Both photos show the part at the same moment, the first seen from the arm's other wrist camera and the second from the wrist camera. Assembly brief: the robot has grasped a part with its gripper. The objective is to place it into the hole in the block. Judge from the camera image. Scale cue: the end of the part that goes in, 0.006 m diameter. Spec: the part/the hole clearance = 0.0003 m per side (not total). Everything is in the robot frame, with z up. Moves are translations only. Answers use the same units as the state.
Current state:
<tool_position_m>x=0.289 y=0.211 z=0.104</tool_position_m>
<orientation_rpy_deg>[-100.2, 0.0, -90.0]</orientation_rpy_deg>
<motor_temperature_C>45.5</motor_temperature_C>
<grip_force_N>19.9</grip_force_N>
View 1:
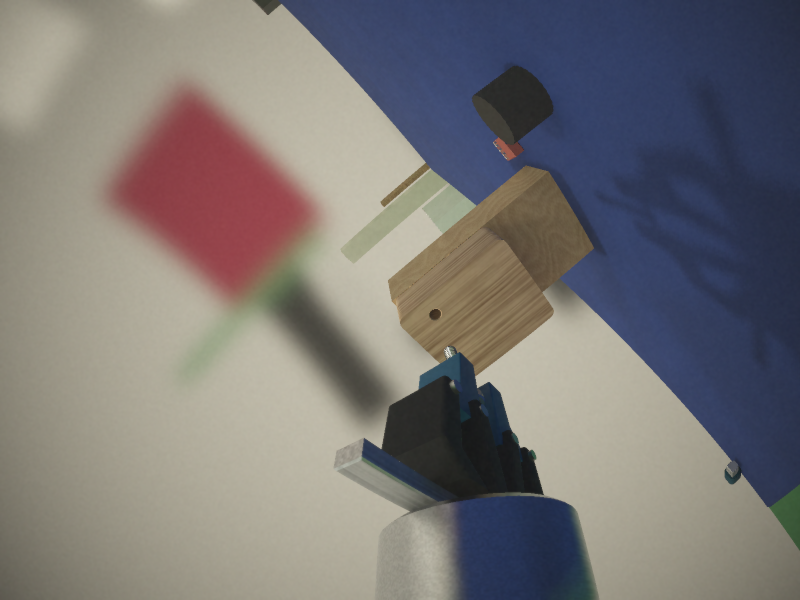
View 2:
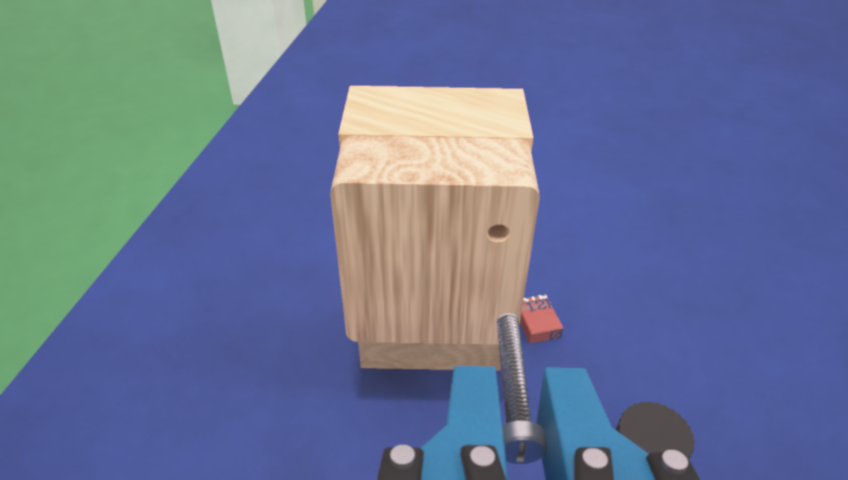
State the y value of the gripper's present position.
0.211
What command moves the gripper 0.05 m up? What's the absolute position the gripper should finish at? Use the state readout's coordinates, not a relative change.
x=0.289 y=0.211 z=0.154
